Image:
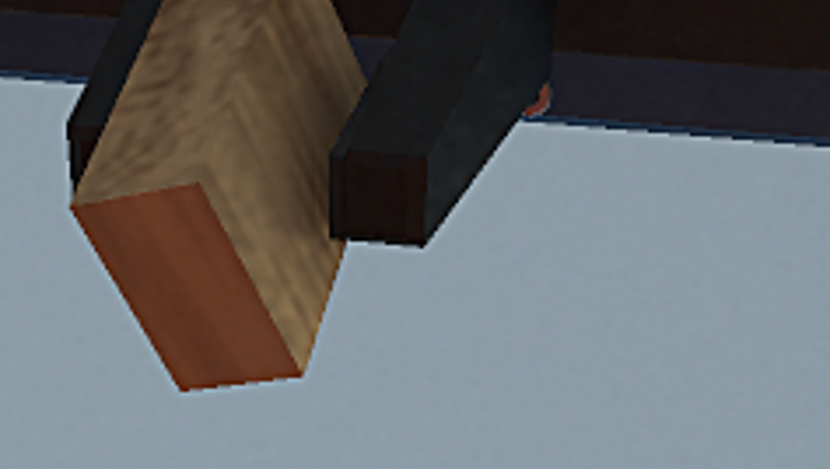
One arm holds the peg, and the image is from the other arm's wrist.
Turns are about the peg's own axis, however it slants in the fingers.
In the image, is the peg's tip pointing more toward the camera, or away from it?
toward
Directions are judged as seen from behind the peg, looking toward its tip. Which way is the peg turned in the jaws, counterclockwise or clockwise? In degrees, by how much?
18.8 deg clockwise
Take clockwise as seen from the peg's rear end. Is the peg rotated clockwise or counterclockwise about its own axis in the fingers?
clockwise
